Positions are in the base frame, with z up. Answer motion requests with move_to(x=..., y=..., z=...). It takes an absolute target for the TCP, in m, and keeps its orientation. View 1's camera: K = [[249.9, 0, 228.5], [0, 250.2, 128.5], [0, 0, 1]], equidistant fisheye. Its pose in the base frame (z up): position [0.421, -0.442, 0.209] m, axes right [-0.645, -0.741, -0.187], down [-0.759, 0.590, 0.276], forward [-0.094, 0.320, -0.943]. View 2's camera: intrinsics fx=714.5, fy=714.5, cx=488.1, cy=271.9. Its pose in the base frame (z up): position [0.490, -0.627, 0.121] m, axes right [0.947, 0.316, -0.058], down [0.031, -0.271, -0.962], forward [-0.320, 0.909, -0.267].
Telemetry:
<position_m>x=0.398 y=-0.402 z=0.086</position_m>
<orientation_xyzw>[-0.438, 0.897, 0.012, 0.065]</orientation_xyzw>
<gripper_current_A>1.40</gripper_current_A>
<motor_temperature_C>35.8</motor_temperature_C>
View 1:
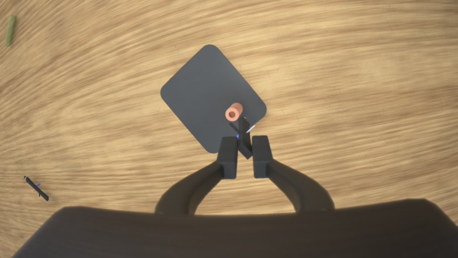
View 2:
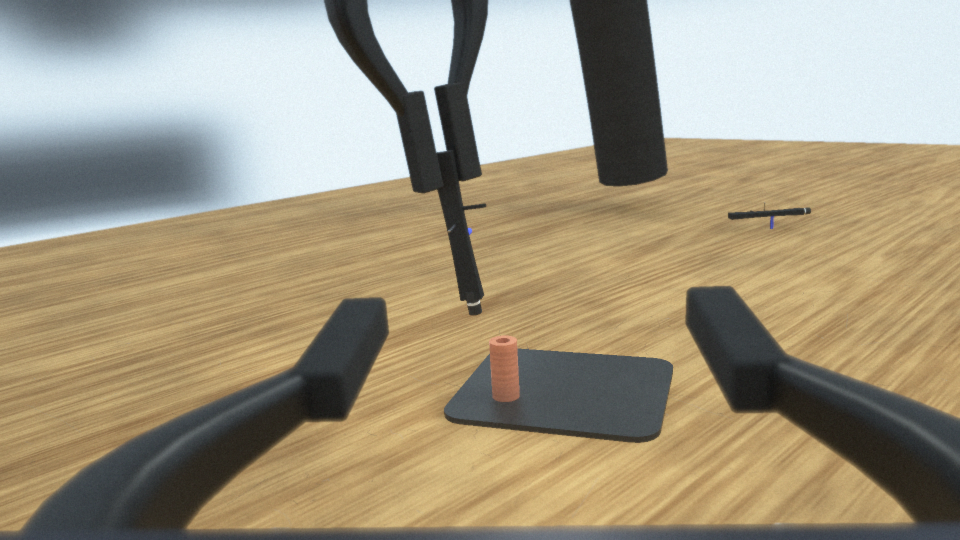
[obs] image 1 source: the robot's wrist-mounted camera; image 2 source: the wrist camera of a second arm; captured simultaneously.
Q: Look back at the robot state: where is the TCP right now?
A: x=0.398 y=-0.402 z=0.086
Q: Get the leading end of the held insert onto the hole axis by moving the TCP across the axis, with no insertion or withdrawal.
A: move_to(x=0.405, y=-0.394, z=0.086)
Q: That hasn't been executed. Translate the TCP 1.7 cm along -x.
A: move_to(x=0.381, y=-0.402, z=0.086)
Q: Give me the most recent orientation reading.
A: [-0.438, 0.897, 0.012, 0.065]
